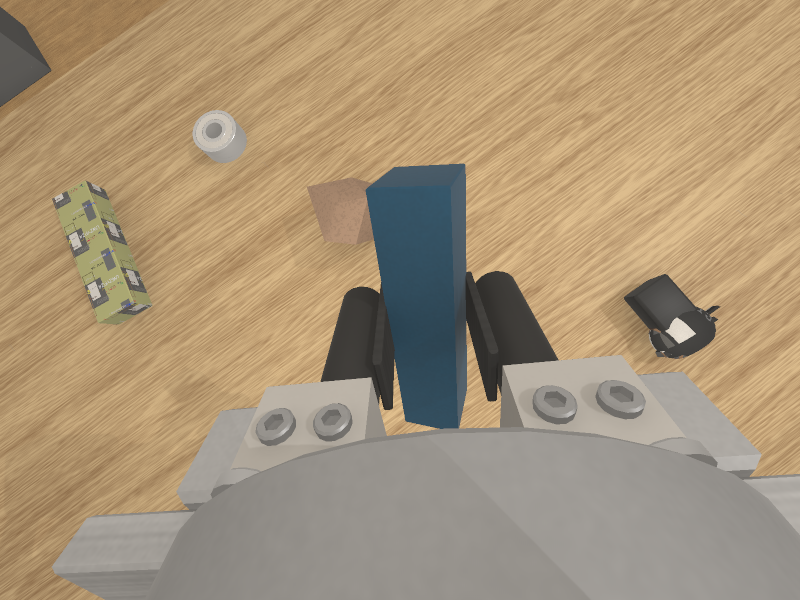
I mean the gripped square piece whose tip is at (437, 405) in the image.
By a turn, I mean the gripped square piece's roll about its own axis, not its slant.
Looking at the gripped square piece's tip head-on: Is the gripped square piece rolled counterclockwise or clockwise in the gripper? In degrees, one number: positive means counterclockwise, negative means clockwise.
18
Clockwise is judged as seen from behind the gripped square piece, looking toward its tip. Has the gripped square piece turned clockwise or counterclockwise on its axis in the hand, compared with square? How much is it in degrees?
18° clockwise
